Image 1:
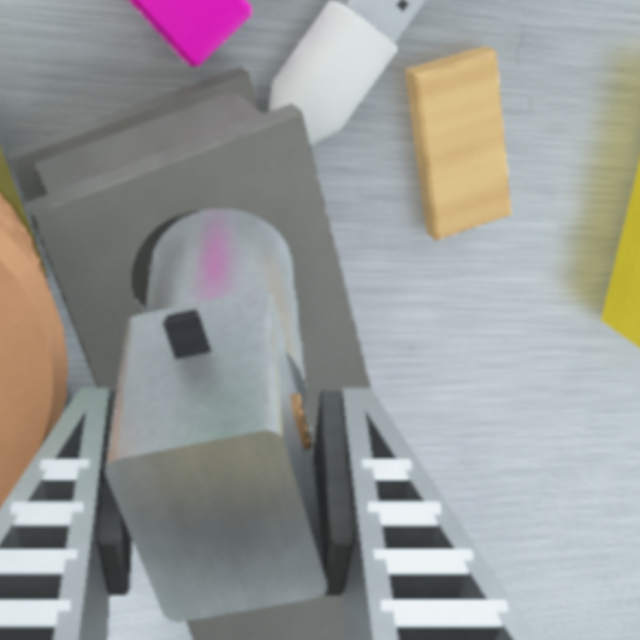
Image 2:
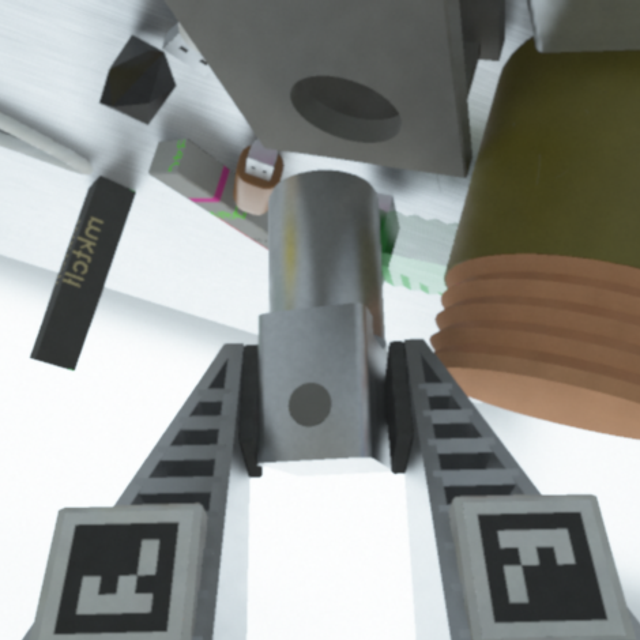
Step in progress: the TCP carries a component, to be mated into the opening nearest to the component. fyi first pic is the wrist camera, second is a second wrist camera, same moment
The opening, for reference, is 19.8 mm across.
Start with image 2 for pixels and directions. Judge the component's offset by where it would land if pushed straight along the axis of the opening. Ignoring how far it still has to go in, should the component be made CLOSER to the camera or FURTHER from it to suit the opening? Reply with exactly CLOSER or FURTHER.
CLOSER
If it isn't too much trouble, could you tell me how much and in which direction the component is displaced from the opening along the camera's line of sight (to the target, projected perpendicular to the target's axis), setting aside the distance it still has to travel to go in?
6.6 mm away from the camera
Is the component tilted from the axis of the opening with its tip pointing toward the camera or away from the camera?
Away
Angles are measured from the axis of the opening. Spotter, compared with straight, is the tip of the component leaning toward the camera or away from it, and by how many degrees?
Away from the camera, 10°
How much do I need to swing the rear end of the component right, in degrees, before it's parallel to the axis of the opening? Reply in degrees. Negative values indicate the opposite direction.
-16
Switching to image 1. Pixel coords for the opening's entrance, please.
(194, 271)
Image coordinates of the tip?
(221, 267)
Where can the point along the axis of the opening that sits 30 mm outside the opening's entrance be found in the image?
(260, 367)
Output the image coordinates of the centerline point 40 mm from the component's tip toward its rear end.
(220, 473)
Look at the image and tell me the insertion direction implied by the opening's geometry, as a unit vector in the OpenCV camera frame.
[-0.30, -0.32, 0.90]
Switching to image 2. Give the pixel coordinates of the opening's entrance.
(345, 111)
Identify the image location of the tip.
(323, 198)
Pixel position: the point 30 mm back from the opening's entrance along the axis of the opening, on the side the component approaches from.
(295, 276)
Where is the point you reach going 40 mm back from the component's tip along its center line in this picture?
(329, 419)
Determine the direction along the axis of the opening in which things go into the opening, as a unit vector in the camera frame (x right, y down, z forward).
[0.28, -0.95, 0.12]
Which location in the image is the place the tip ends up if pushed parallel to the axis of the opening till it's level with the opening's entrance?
(344, 130)
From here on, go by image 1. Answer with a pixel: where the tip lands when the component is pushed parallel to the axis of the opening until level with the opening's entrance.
(195, 231)
